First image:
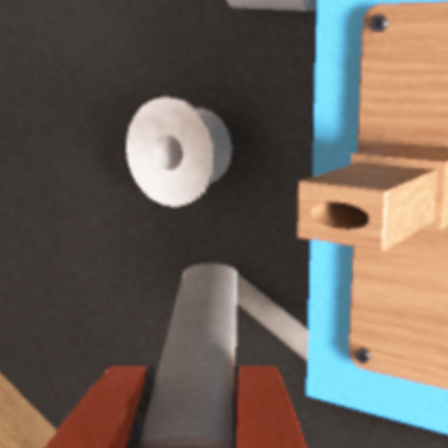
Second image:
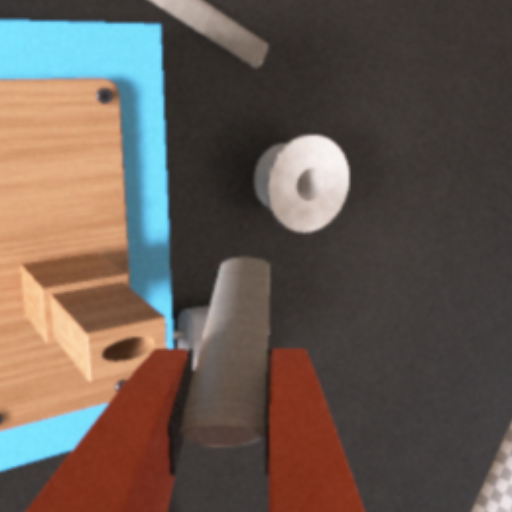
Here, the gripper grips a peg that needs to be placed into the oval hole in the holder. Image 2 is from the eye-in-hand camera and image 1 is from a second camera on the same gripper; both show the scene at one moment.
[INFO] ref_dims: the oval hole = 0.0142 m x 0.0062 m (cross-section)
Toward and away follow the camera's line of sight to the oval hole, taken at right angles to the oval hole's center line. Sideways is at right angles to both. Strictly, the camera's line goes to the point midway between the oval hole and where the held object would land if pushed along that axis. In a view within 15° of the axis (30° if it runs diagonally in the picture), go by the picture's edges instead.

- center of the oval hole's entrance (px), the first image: (339, 215)
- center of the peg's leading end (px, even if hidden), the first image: (210, 272)
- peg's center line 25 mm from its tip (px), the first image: (205, 307)
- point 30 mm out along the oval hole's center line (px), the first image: (271, 245)
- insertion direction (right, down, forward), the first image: [0.53, -0.22, 0.82]
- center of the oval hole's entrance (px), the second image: (128, 348)
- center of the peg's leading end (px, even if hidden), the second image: (245, 265)
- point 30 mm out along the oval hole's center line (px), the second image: (177, 397)
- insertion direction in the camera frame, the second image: [-0.53, -0.22, 0.82]
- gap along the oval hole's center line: 3.2 mm
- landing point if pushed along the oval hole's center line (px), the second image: (239, 262)
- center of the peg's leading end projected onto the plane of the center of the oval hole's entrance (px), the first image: (217, 269)
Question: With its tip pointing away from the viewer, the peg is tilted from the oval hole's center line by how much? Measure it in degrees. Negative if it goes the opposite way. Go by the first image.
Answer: 28.8
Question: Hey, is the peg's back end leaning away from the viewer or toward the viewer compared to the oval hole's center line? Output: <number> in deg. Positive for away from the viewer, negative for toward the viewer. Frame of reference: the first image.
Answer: -28.8
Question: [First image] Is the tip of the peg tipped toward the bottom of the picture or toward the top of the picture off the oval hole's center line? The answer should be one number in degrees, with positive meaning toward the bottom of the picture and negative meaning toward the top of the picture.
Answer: -14.7
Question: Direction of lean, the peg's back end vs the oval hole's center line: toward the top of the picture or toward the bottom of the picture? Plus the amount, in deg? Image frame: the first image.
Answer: 14.7° down
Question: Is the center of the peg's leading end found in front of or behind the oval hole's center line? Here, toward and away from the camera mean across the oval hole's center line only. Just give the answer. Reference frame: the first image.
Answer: behind
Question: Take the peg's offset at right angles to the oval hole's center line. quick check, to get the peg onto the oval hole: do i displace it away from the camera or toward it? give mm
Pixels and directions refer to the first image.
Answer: toward the camera, 37.2 mm
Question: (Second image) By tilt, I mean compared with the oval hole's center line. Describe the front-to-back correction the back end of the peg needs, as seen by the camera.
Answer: Leaning away from the camera
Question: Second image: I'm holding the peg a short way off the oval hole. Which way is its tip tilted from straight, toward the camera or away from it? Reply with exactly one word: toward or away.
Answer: away
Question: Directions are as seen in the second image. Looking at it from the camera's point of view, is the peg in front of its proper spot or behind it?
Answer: behind
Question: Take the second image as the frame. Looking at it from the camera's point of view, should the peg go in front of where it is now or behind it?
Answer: front
